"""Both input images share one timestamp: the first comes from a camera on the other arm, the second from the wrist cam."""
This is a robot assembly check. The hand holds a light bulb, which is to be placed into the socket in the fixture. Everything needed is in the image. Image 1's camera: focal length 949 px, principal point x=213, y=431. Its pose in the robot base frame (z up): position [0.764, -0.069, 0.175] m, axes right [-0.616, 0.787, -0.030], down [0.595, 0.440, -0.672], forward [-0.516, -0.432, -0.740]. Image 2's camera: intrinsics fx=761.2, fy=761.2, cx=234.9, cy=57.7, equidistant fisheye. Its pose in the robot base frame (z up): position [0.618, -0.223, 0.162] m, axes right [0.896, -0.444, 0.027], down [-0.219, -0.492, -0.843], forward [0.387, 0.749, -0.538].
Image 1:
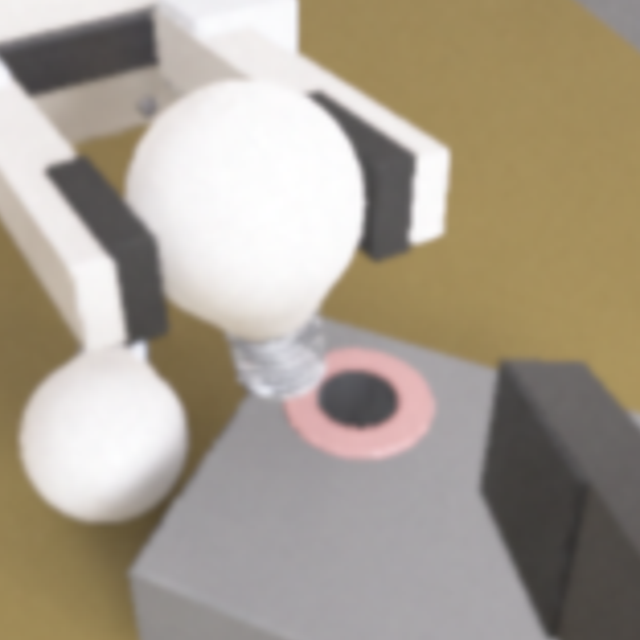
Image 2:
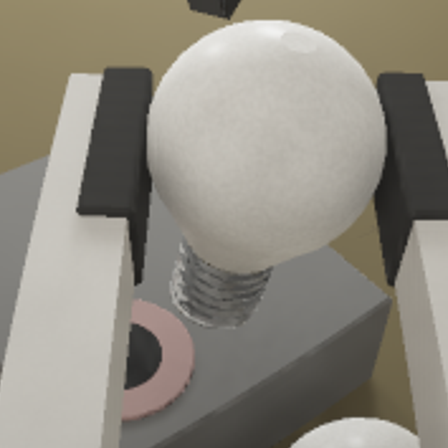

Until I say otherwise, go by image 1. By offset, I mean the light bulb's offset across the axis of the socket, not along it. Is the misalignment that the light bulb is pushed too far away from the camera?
No

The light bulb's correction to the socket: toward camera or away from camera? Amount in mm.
Away from camera, 11.5 mm.

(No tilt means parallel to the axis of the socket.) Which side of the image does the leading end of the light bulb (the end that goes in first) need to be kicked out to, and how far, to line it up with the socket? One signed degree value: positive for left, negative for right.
10.2°

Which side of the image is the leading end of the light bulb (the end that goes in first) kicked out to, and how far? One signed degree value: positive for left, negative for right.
-10.2°

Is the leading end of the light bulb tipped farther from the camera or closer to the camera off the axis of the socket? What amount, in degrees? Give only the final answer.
5.7° farther

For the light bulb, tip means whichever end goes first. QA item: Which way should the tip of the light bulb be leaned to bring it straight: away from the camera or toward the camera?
The tip should be leaned 5.7° toward the camera.
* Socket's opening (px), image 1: x=357, y=398
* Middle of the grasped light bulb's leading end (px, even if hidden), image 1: x=283, y=367
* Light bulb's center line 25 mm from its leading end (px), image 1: x=258, y=269
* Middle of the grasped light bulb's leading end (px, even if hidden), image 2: x=213, y=295
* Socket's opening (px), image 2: x=118, y=354
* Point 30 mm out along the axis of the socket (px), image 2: x=105, y=256
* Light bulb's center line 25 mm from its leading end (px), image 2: x=245, y=202
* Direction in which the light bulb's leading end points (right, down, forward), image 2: [-0.23, 0.81, 0.54]
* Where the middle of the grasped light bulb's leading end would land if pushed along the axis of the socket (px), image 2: x=212, y=352
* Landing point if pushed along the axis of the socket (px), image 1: x=280, y=434

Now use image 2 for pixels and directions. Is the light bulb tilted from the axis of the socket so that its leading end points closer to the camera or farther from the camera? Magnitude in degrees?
2.2° farther

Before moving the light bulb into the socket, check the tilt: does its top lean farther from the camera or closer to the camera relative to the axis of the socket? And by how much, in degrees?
2.2° closer
